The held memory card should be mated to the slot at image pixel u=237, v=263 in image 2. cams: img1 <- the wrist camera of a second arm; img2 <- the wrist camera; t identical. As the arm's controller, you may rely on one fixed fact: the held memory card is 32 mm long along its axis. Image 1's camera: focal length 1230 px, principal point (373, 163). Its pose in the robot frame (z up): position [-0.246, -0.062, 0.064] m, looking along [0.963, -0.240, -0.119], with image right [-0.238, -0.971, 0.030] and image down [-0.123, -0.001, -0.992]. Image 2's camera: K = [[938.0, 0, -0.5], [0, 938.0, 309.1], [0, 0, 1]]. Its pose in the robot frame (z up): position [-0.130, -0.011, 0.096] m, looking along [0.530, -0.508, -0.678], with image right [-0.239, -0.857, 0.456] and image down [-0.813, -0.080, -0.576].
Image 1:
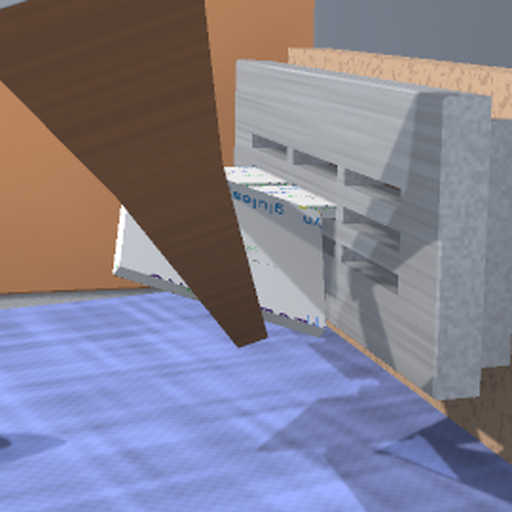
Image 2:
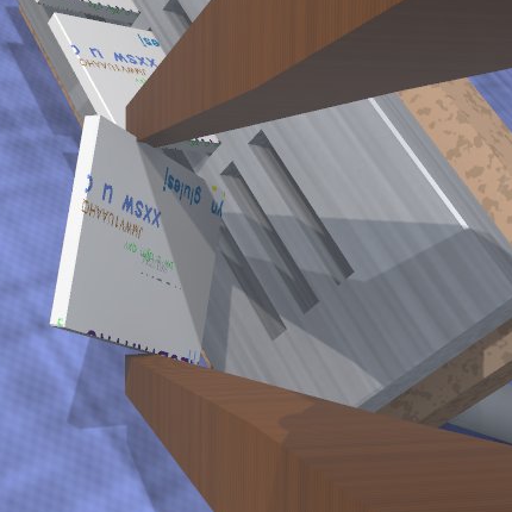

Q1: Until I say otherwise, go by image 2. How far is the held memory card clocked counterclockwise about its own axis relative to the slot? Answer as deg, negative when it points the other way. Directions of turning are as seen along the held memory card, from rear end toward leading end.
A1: -38.4
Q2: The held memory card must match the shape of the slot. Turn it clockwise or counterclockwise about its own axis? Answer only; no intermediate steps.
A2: Counterclockwise
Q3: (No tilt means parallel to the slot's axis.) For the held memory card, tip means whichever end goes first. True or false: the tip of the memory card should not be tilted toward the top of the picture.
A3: False
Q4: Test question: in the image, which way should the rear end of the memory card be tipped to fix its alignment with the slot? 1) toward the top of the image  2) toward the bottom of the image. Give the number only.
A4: 2
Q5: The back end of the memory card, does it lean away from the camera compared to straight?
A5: No
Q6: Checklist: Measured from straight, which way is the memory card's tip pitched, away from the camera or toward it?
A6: The tip is pitched 15.6° away from the camera.
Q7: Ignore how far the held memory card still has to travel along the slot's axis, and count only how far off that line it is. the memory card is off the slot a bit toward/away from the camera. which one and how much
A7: toward, 2.1 mm
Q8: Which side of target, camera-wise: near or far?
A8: Near.
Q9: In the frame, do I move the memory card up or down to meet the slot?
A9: up
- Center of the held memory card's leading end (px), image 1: (321, 272)
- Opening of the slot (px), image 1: (368, 268)
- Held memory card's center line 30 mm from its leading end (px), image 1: (135, 212)
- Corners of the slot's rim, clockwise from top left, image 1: (342, 244), (398, 275), (397, 295), (341, 262)
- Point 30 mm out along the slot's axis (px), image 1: (179, 277)
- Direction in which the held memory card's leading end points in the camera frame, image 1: [0.87, 0.32, 0.37]
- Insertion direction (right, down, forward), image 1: [0.93, -0.01, 0.36]
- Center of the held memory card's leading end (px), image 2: (205, 278)
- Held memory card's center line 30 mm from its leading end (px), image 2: (83, 223)
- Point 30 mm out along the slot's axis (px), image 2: (75, 261)
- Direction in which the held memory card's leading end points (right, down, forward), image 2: [0.62, 0.18, 0.76]
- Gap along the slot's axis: 8.8 mm
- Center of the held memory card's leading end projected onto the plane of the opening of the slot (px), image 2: (248, 278)
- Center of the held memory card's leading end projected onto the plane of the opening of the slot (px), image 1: (375, 269)
